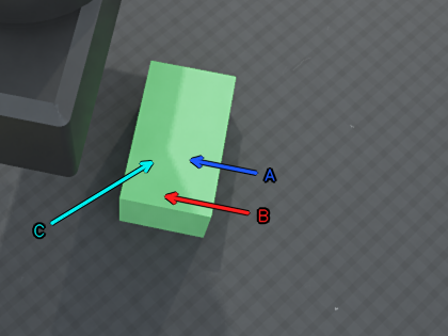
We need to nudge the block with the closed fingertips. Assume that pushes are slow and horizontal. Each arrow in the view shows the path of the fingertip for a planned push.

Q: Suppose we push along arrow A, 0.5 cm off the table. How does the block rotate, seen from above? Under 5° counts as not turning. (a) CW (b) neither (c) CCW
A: b
